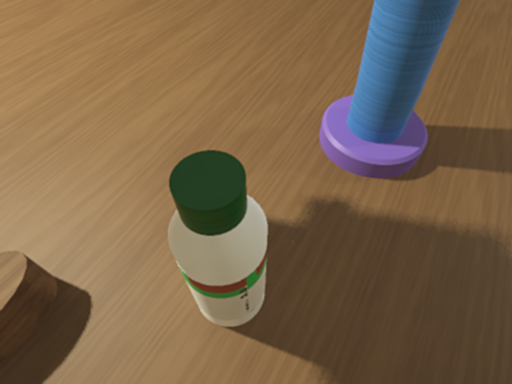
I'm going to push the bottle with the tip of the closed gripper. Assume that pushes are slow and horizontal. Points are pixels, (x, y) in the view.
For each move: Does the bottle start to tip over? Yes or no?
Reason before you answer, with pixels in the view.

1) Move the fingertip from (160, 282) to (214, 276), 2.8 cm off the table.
Center of mass: (223, 257)
The push is 2.8 cm up, and the edge of the base is 2.3 cm past the center of mass.
Tipping takes table friction over about 0.8, and most tables have less.
Answer: No
